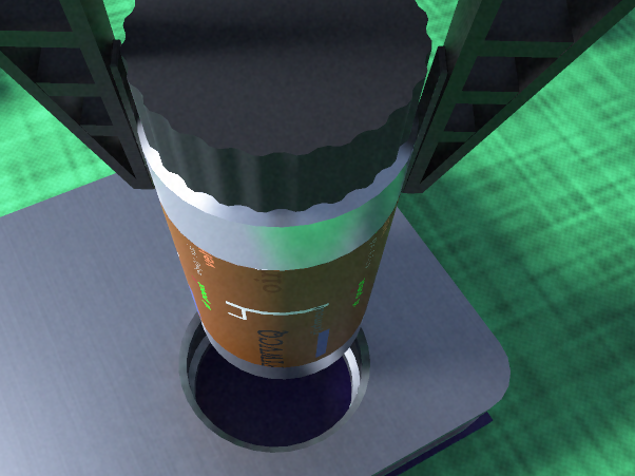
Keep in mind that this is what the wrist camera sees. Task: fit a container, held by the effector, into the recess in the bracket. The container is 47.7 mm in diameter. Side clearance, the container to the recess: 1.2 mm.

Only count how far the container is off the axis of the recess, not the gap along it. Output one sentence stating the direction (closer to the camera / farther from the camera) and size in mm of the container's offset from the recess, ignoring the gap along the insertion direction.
The container is 17 mm farther from the camera.
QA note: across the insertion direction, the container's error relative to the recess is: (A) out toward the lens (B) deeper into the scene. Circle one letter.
B
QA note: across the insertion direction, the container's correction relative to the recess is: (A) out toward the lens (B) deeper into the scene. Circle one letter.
A
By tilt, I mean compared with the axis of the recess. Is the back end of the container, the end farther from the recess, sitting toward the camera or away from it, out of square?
Toward the camera
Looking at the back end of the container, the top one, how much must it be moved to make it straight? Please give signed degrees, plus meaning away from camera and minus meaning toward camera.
+2°
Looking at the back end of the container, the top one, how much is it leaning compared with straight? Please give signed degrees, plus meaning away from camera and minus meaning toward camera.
-2°
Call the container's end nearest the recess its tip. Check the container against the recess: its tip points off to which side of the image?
Right
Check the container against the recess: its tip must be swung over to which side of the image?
Left
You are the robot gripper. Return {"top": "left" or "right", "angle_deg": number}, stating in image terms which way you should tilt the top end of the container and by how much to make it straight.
{"top": "right", "angle_deg": 2}
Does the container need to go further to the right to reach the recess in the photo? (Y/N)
N
